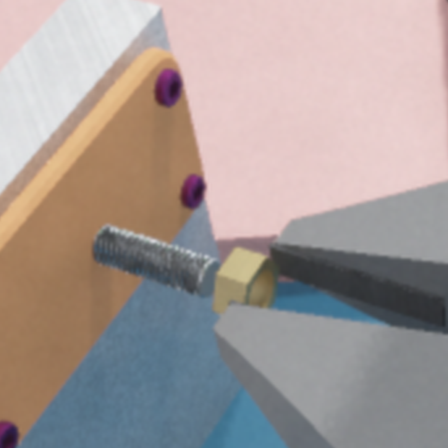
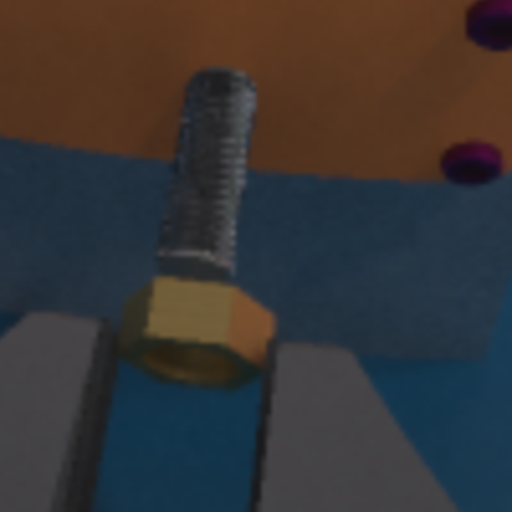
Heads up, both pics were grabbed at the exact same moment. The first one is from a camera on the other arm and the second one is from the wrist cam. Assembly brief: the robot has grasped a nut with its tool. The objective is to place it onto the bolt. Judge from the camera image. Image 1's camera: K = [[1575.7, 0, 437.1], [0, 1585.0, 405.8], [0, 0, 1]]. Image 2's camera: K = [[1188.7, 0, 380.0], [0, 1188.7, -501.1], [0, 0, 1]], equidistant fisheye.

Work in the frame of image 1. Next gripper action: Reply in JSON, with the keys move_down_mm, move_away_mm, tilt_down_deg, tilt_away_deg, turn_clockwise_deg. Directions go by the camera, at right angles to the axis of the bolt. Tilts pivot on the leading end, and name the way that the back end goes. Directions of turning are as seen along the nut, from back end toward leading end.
{"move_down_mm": 0.3, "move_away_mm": -0.9, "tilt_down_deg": 0, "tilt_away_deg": 0, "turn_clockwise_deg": 0}
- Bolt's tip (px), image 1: (210, 279)
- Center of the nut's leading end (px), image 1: (230, 283)
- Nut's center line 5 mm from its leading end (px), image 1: (260, 293)
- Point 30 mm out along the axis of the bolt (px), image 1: (399, 340)
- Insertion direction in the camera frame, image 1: [-0.91, -0.30, 0.30]
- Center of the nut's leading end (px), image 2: (199, 305)
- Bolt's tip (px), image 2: (192, 271)
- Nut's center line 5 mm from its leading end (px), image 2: (190, 363)
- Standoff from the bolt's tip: 2.7 mm
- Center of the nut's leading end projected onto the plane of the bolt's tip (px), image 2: (204, 275)
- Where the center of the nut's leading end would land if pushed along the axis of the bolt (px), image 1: (214, 277)
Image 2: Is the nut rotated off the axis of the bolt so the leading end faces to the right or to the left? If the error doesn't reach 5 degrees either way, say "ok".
ok
